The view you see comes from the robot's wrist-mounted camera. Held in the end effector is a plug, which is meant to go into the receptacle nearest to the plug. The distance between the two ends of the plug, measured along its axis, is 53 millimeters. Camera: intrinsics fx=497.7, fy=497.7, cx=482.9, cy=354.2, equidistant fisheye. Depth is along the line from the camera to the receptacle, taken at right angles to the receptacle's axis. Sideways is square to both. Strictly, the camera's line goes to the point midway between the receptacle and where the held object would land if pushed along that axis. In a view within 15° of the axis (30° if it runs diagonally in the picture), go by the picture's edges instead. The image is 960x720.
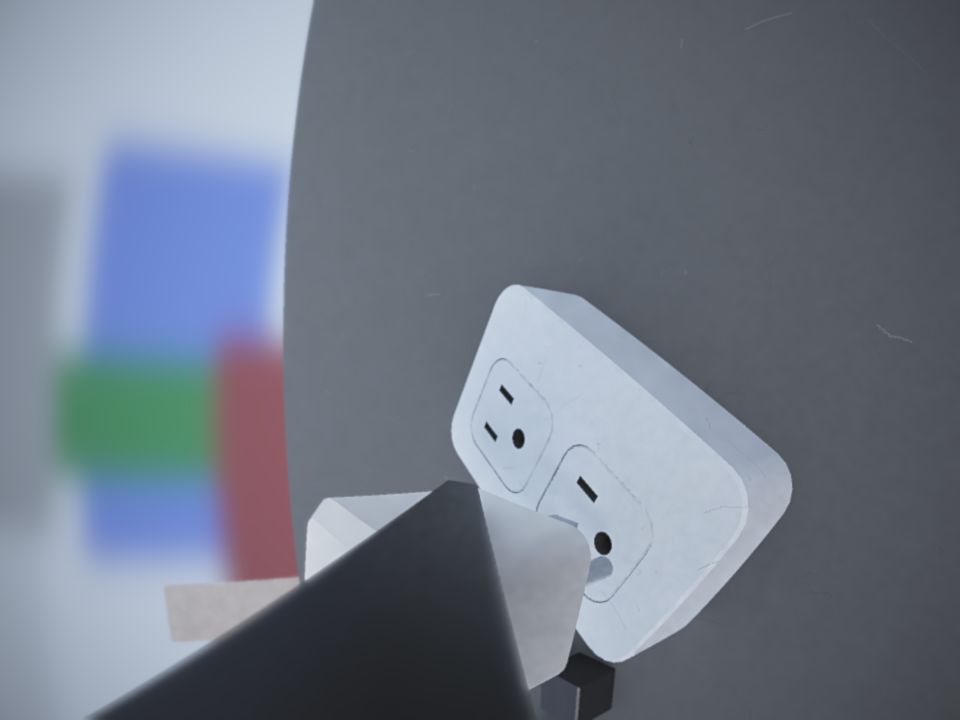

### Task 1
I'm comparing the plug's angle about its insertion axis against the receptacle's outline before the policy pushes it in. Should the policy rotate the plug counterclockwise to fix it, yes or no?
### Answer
No.
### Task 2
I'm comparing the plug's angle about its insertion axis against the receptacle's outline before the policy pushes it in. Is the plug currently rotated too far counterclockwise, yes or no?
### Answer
Yes.
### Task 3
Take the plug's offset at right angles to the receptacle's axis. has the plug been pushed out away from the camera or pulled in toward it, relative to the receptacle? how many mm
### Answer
pulled in toward the camera, 4.1 mm
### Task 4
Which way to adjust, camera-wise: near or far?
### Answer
Far.
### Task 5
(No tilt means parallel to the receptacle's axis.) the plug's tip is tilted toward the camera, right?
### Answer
no
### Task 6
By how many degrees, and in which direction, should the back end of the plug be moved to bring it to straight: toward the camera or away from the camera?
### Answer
10°, away from the camera
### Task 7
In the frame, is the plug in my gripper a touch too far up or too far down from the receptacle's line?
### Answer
down
